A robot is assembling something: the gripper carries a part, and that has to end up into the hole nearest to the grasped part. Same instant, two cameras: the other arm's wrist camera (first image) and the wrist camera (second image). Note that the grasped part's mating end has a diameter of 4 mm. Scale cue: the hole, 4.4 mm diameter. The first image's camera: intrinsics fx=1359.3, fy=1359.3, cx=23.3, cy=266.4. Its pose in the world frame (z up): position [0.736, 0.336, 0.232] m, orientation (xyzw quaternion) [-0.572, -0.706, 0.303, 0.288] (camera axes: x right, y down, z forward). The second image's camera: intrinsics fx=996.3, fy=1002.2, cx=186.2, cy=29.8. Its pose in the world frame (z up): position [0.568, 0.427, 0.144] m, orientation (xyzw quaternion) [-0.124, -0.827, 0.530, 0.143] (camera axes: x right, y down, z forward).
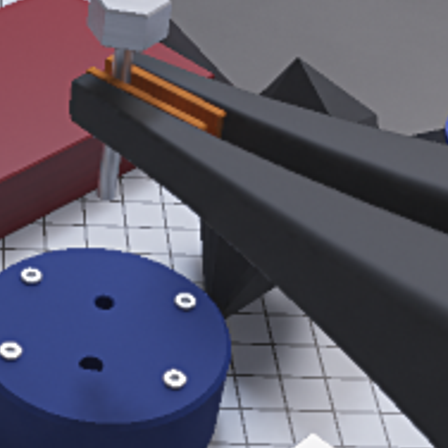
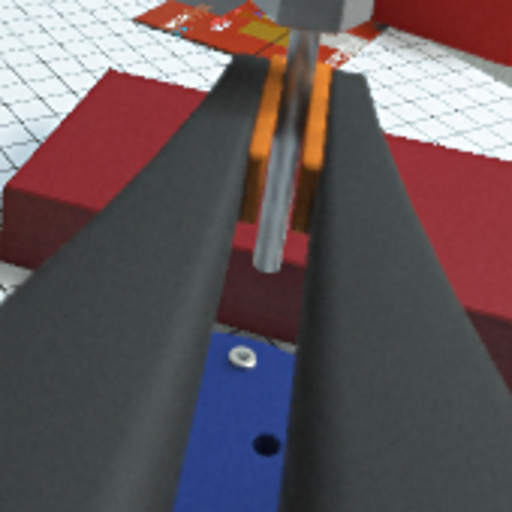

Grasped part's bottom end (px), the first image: (105, 195)
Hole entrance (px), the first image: (104, 302)
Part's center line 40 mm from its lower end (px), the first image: (126, 31)
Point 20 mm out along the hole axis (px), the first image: (113, 235)
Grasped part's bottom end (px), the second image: (266, 264)
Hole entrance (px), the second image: (265, 443)
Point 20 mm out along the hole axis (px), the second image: (284, 344)
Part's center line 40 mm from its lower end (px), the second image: (309, 11)
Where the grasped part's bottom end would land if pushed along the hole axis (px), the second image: (237, 437)
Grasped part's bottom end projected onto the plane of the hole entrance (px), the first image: (91, 311)
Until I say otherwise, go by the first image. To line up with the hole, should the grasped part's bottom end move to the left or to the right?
Right
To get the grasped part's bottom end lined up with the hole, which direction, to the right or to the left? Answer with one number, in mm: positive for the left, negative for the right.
-3
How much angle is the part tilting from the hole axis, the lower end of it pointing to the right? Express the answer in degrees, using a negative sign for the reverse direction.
0
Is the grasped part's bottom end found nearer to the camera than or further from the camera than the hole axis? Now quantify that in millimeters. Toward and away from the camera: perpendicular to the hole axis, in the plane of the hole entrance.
Nearer, 4 mm
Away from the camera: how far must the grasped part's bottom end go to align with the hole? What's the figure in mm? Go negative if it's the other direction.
4
